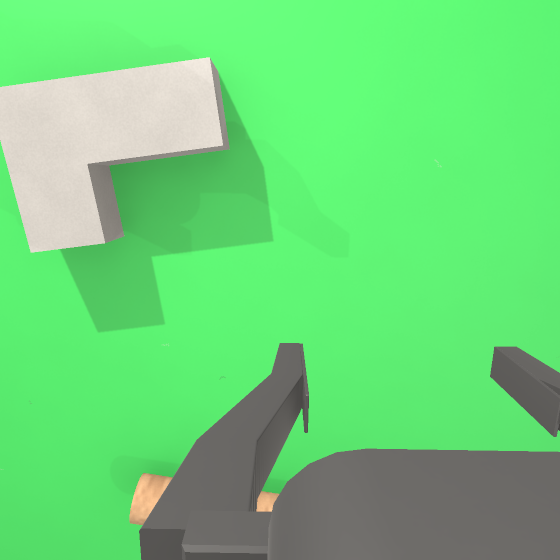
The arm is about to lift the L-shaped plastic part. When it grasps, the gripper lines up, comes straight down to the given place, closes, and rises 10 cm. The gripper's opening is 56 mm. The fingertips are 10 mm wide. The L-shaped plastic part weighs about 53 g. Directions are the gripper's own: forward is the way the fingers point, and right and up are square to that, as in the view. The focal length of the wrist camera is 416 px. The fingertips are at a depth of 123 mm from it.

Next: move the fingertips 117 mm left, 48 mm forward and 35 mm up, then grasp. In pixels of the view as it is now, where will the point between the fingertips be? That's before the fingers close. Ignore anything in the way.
[68, 220]

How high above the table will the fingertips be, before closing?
11 mm

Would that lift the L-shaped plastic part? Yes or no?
Yes
